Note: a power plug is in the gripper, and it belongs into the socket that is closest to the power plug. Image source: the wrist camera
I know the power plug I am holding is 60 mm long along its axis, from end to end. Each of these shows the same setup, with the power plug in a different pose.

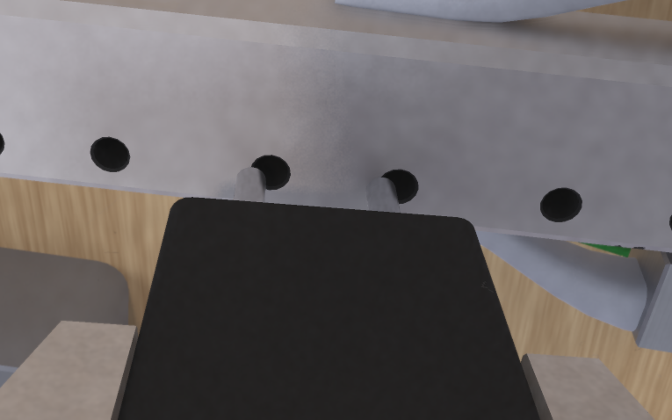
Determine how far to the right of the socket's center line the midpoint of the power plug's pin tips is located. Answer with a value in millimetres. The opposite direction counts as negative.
-3

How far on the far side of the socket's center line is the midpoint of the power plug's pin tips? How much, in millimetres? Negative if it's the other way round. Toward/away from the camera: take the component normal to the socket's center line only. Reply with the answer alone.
0

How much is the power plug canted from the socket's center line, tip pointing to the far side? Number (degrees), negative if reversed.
0
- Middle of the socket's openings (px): [334, 179]
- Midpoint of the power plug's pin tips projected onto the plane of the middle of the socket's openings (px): [316, 177]

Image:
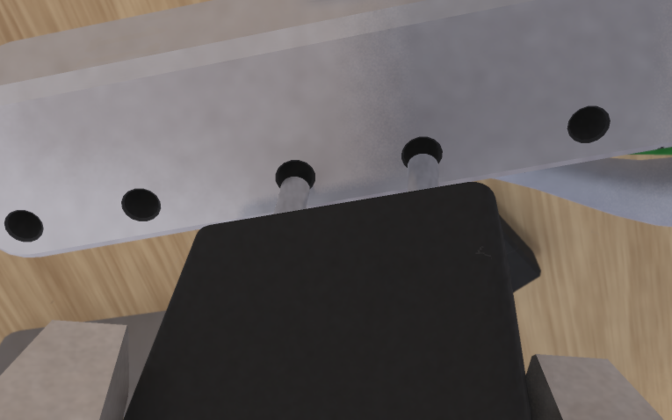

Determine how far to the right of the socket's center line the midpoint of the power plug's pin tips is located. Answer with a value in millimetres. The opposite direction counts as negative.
0

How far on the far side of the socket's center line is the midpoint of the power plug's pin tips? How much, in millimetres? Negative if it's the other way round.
0

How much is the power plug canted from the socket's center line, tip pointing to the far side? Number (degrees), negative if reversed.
-1
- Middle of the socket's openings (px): [358, 166]
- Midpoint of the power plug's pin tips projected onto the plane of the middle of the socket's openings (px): [356, 166]

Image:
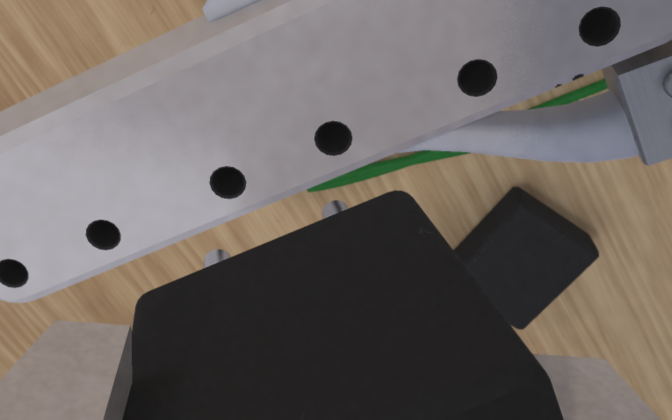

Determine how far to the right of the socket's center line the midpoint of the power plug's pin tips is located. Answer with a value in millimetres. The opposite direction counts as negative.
1

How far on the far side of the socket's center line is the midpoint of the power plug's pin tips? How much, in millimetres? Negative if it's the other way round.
6

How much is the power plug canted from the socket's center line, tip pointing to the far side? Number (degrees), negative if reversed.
9
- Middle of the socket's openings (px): [279, 160]
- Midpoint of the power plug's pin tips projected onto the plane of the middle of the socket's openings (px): [281, 194]

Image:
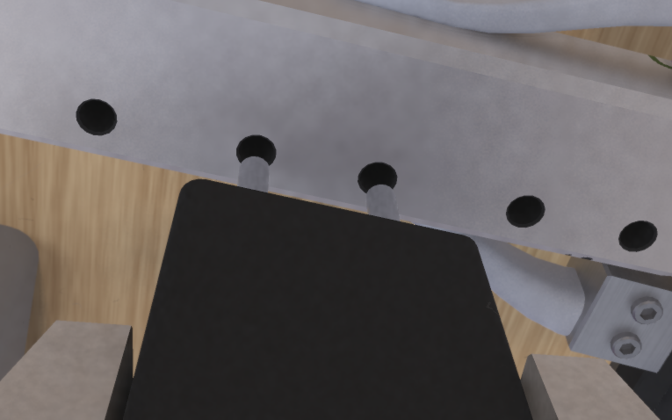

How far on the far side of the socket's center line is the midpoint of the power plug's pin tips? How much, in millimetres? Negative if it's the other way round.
0

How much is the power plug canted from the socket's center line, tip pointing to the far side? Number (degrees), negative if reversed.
0
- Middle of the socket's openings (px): [317, 166]
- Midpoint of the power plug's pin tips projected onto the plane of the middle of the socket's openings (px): [317, 165]

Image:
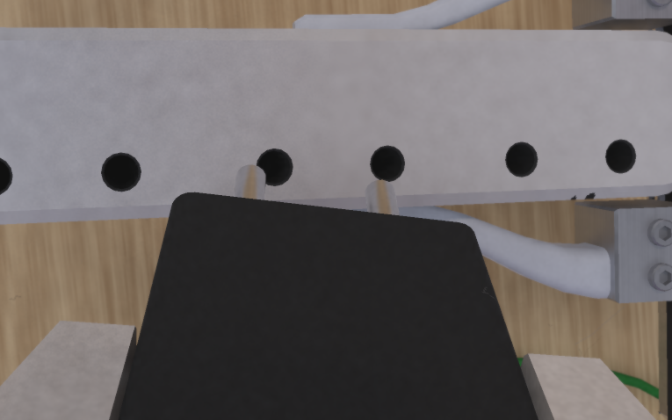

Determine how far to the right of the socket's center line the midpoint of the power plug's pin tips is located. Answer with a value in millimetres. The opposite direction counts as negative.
-6

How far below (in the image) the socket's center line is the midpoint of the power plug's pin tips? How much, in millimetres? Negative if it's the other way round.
2

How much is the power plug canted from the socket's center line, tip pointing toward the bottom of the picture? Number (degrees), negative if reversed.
-28
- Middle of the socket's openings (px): [331, 165]
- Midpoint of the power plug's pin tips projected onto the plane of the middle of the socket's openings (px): [297, 179]

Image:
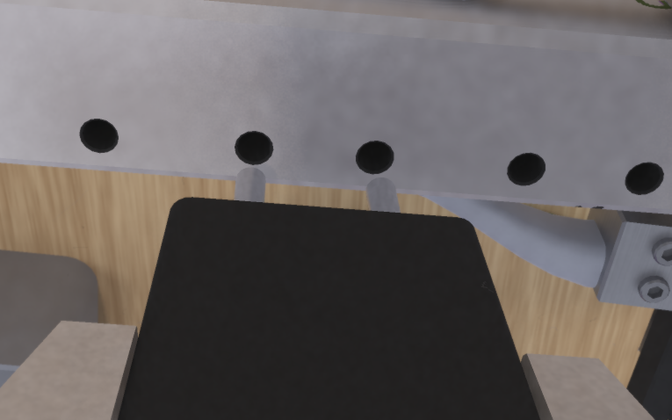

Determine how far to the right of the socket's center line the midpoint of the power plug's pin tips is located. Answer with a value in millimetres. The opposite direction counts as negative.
0

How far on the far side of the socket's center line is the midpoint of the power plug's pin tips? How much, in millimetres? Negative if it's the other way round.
0

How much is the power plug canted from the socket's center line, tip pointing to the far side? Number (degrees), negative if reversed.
0
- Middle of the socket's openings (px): [314, 152]
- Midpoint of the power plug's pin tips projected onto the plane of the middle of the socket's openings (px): [314, 152]
